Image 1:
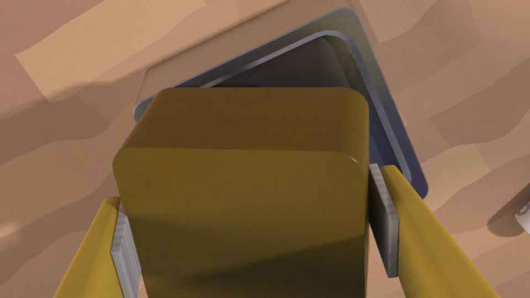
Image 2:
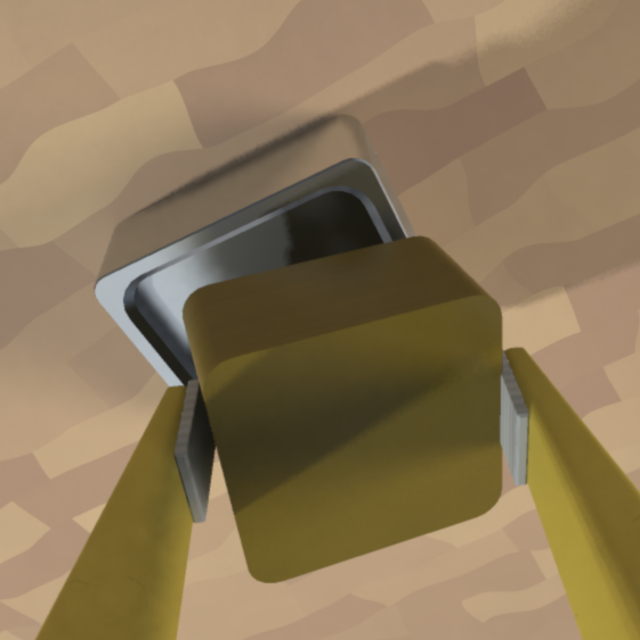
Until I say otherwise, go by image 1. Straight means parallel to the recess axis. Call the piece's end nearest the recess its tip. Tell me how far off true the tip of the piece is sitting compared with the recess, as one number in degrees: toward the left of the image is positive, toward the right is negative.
-13°

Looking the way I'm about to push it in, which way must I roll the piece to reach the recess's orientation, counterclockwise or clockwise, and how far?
Counterclockwise, 20°.

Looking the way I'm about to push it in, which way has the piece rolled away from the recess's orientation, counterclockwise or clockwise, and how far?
Clockwise, 20°.

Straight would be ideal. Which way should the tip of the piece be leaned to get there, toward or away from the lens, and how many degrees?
Away from the lens, 3°

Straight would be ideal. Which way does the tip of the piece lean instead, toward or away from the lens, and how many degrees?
Toward the lens, 3°

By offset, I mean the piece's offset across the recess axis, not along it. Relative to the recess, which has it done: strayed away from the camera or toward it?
toward

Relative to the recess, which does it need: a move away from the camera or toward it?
away

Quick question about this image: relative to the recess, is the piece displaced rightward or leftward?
It's displaced leftward.
